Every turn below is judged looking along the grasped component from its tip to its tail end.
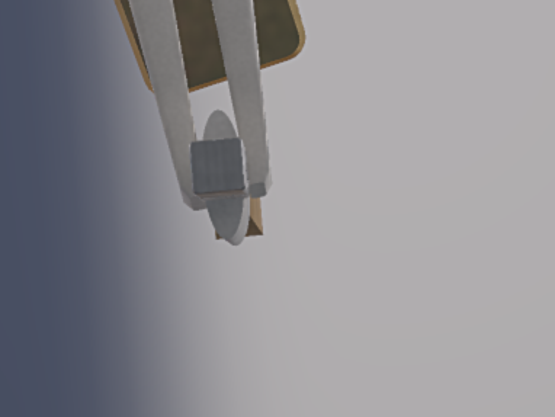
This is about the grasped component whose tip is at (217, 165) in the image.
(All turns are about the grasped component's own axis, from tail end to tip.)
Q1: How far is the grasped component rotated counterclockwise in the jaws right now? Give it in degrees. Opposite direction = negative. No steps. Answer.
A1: -7

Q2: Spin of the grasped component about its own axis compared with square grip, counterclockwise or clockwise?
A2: clockwise
